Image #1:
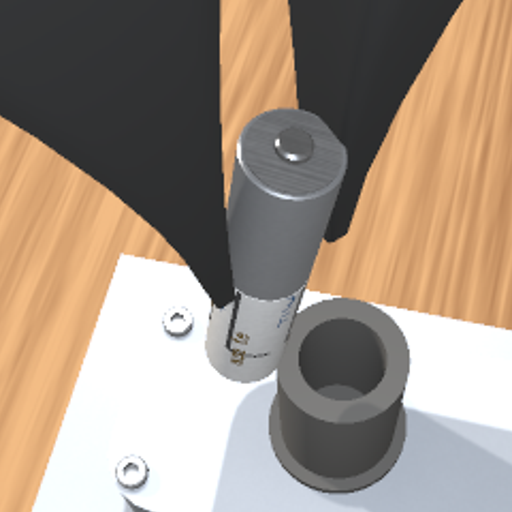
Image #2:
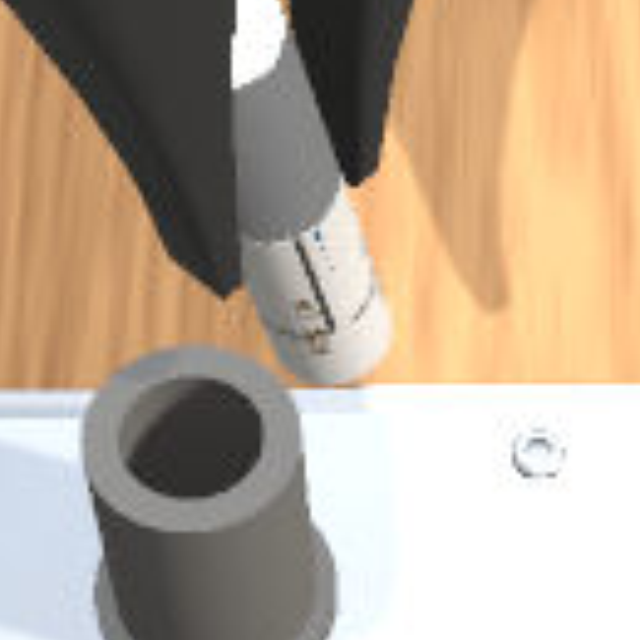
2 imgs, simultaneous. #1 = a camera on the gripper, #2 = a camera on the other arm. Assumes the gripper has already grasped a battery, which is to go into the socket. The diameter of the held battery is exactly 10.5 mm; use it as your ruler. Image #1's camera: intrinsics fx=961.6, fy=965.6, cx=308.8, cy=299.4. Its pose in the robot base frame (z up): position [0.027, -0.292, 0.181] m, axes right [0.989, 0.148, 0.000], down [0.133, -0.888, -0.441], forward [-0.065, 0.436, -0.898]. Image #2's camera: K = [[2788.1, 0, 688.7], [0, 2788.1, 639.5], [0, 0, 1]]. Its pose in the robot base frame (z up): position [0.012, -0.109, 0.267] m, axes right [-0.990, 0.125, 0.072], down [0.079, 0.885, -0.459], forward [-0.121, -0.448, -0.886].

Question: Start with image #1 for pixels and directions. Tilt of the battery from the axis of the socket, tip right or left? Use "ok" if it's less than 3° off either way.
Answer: left
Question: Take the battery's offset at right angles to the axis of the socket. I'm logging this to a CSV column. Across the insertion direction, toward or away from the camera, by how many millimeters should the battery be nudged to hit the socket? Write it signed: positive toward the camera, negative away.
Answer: -1.6
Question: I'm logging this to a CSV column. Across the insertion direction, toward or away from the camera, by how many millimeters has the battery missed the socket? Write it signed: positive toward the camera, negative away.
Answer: 1.6
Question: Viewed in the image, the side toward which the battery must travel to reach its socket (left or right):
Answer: Right
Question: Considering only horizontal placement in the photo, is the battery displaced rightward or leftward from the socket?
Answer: It's displaced leftward.
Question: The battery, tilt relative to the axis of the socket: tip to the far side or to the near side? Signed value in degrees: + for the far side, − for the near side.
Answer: -1
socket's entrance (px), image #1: (342, 358)
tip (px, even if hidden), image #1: (244, 347)
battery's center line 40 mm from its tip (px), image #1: (287, 175)
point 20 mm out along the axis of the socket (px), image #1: (347, 295)
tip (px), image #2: (333, 334)
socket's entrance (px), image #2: (191, 437)
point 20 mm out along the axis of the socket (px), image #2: (170, 308)
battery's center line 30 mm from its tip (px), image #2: (256, 140)
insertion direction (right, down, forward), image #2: [-0.07, 0.46, 0.89]
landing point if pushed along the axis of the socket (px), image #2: (337, 388)
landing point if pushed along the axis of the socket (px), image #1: (247, 372)
